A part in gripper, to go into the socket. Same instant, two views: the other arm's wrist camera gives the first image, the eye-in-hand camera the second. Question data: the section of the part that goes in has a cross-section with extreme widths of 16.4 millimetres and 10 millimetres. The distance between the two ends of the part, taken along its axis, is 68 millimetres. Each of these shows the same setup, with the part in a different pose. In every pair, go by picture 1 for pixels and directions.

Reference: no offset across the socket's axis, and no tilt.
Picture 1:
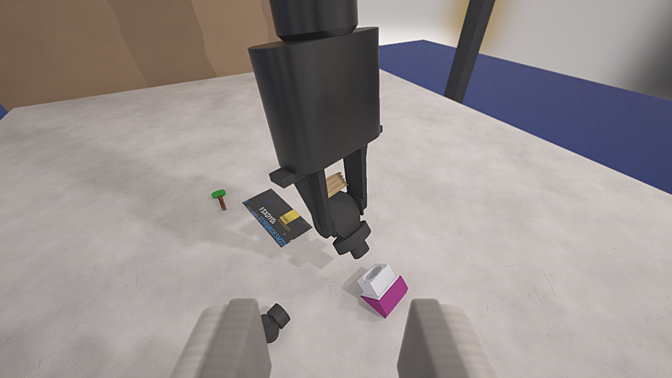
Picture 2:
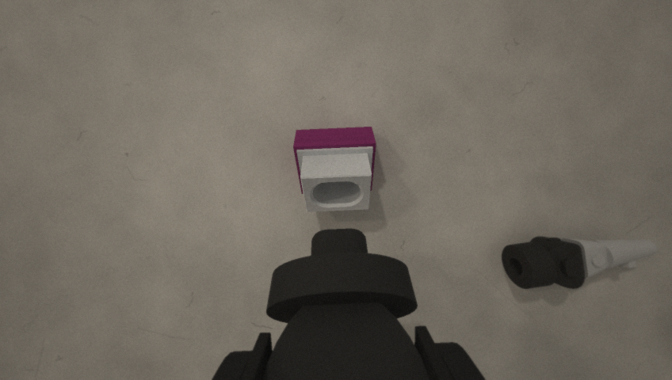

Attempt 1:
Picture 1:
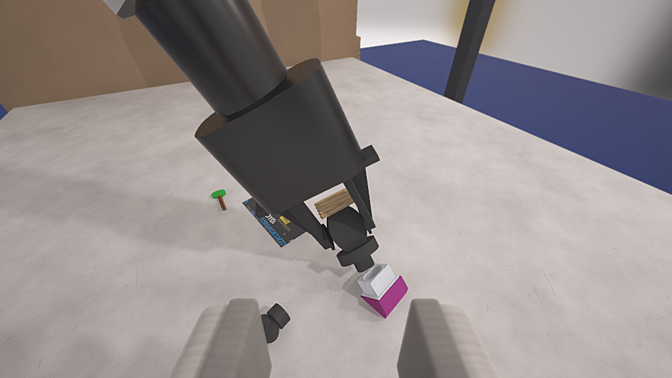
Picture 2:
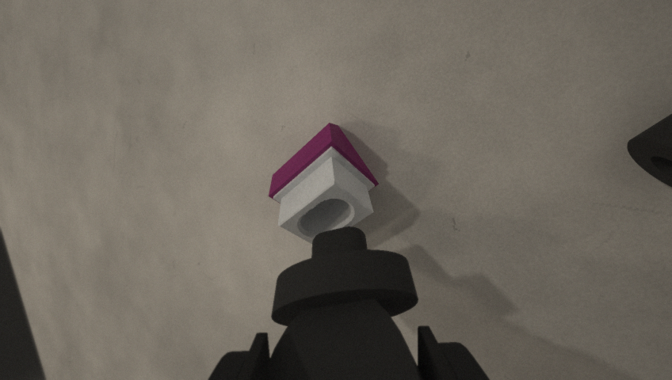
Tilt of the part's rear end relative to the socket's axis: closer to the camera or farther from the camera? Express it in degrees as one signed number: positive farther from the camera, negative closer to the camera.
2
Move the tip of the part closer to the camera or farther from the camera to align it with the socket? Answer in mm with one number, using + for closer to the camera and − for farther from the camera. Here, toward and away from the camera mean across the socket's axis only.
5
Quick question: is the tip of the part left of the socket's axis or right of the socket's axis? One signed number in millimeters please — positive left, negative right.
3
